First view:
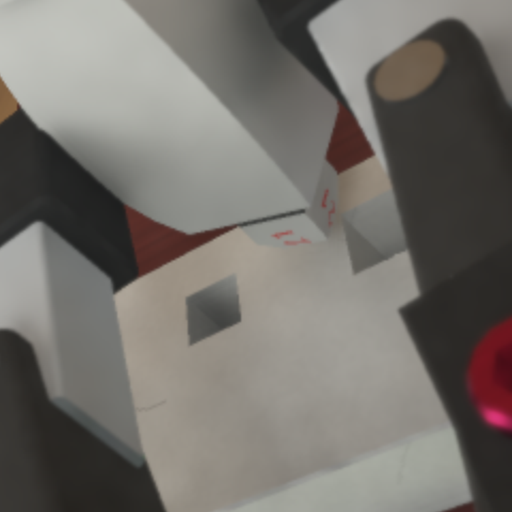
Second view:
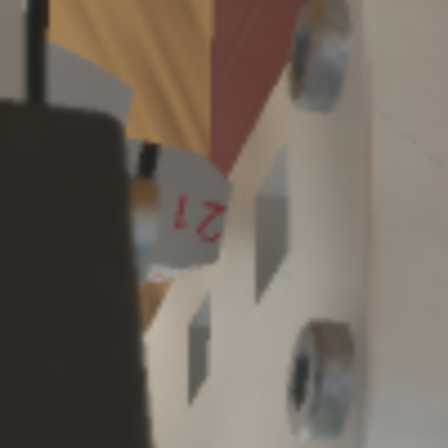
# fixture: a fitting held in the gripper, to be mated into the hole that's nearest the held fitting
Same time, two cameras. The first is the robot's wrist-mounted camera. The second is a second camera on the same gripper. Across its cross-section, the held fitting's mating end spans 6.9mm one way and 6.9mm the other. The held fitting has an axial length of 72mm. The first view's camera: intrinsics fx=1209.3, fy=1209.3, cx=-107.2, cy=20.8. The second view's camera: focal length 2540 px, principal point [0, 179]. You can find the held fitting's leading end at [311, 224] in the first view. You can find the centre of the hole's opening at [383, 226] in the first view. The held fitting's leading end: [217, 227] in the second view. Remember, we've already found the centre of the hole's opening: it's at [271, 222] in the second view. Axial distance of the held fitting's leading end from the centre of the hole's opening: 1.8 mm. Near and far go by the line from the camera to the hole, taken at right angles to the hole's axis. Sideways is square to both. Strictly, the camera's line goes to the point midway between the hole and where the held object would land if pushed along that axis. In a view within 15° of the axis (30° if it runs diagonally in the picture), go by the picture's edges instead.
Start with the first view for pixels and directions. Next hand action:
Swing the fitting's rear end 3° down in the image and 5° closer to the camera, pivoting on its tip. Twist it 19° counterclockwise, as seen from its rear end. Shift the fitting 4.4 mm up in the image and 4.4 mm closer to the camera. Then guide it straight in.
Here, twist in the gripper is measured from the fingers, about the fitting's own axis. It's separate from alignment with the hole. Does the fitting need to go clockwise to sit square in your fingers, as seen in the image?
No
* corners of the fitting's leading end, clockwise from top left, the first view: [296, 210], [338, 200], [328, 239], [284, 248]
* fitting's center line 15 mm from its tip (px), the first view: [211, 116]
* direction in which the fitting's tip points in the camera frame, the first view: [0.68, 0.68, 0.27]
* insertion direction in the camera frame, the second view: [0.99, 0.12, 0.12]
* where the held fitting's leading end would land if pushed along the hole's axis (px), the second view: [247, 231]
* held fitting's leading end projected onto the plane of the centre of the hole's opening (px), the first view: [323, 235]
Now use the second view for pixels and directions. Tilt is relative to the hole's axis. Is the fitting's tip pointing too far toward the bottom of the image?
Yes
